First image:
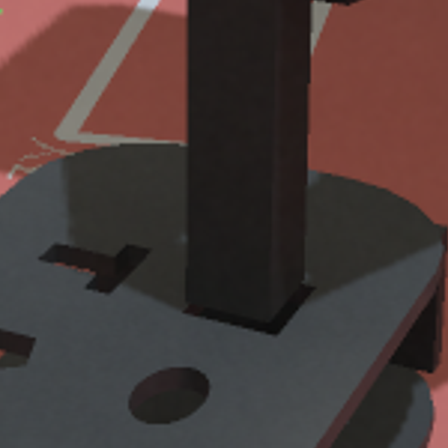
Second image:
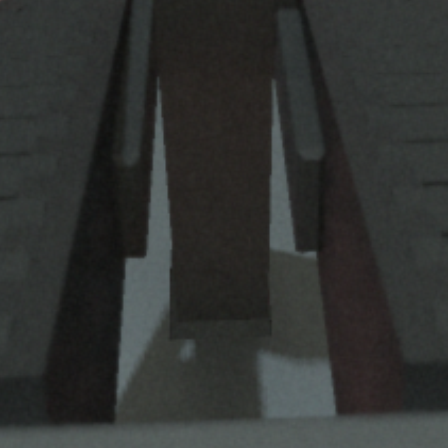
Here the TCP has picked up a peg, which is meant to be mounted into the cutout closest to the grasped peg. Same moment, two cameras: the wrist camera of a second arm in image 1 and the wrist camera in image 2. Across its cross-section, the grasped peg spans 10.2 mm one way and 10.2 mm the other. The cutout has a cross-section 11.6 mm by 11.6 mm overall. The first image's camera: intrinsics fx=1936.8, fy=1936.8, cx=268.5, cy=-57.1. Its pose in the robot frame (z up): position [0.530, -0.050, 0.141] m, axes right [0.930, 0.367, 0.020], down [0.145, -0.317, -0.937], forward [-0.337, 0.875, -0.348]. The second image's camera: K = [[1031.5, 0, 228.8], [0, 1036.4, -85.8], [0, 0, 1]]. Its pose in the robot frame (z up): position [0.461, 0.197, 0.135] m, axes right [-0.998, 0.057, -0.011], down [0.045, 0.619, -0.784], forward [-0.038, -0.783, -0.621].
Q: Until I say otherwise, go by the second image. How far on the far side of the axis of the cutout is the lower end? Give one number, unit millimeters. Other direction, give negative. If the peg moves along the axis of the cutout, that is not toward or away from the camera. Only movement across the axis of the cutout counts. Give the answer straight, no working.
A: 0.6
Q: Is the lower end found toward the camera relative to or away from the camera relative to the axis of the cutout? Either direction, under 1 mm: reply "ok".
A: ok
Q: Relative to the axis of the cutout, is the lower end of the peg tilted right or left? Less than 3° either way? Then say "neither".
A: neither
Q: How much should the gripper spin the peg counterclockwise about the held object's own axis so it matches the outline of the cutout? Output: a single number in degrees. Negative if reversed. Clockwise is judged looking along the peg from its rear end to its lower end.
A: 0
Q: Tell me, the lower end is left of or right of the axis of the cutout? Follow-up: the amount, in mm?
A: right, 0.3 mm
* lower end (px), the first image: (245, 291)
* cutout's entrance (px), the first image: (249, 299)
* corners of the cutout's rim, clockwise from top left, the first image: (224, 265), (316, 287), (277, 336), (181, 313)
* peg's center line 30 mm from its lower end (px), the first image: (249, 48)
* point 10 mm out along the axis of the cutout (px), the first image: (251, 222)
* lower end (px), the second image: (221, 279)
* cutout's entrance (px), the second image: (219, 291)
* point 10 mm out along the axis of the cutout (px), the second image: (218, 240)
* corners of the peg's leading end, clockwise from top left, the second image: (178, 243), (262, 240), (268, 318), (177, 321)
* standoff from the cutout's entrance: 1.4 mm
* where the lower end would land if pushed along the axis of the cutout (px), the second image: (222, 286)
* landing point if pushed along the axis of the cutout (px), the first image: (245, 301)
